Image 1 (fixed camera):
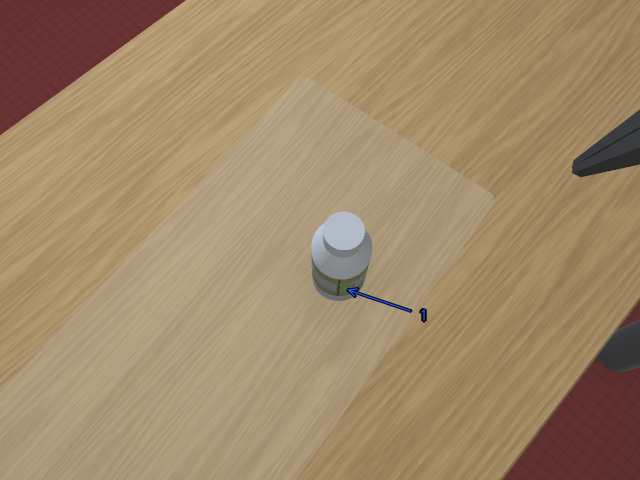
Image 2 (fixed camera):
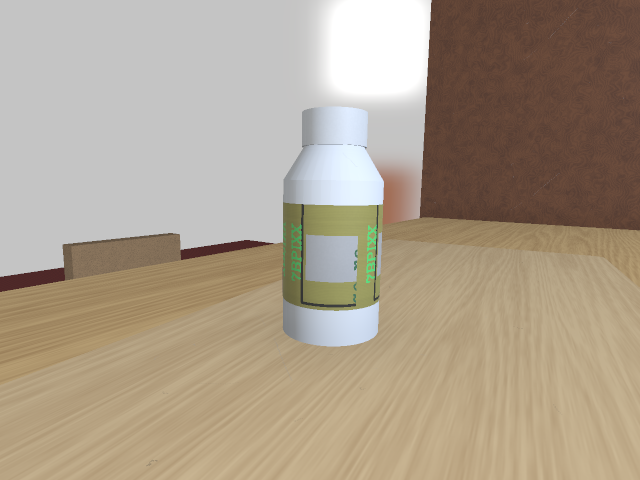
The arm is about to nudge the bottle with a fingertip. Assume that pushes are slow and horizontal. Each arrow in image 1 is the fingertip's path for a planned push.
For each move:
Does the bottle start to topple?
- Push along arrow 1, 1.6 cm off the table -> No
